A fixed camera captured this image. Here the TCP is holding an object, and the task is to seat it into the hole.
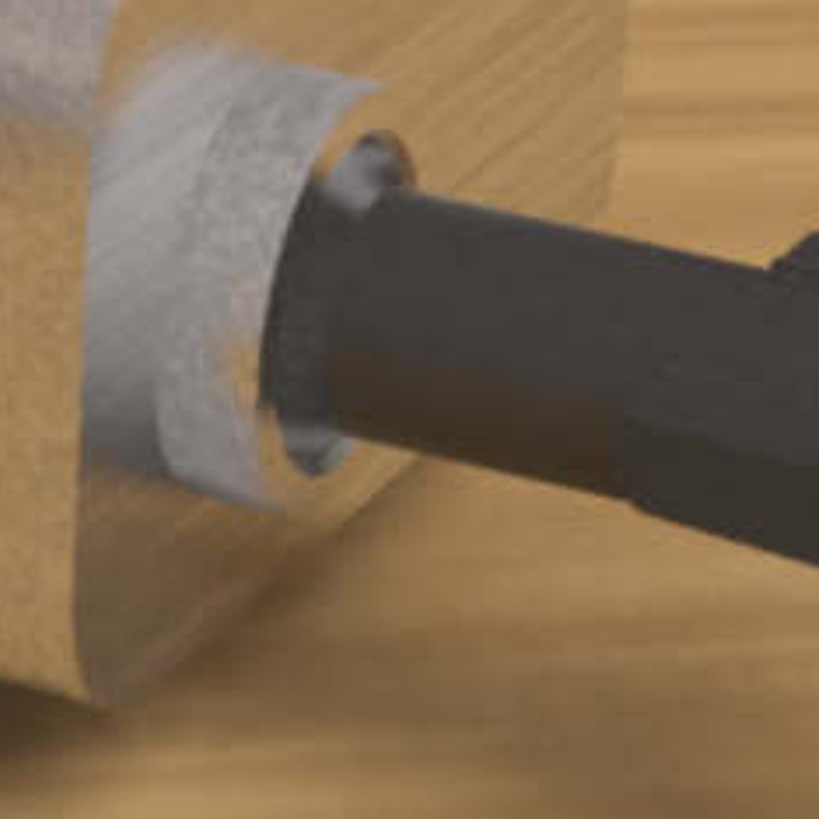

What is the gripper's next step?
It's lined up and straight, so slide it straight in.

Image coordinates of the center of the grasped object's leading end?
(373, 312)

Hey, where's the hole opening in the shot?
(349, 304)

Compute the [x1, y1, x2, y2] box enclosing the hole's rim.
[279, 141, 415, 466]

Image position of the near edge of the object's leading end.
(329, 302)

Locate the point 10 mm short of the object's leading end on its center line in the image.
(579, 359)

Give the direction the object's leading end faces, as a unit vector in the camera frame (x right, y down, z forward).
[-0.91, -0.25, 0.33]

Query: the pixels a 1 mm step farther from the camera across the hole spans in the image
7.9

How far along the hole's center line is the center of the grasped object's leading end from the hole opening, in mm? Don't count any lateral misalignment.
1.3 mm

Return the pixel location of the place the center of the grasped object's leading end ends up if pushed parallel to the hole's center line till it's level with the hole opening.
(346, 306)

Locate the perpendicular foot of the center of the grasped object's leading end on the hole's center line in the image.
(376, 310)
